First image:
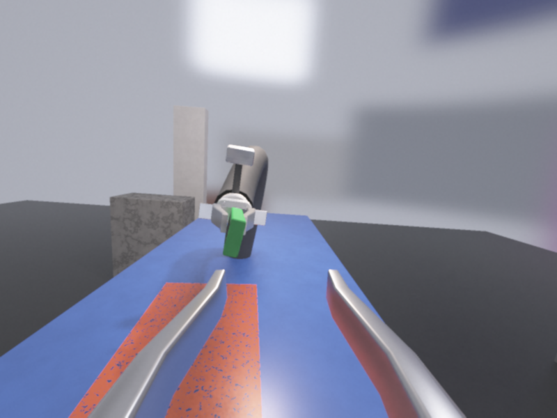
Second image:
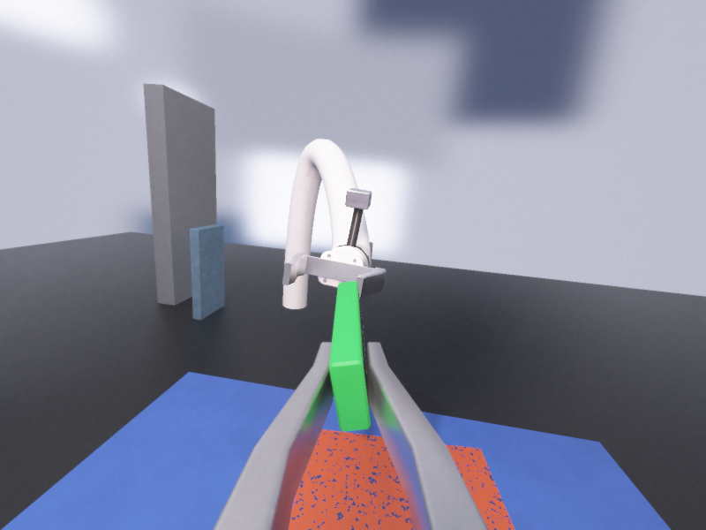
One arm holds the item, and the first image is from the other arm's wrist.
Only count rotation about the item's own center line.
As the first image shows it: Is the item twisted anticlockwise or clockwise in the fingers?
Clockwise

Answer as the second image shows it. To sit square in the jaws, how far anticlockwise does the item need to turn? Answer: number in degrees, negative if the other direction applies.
-7
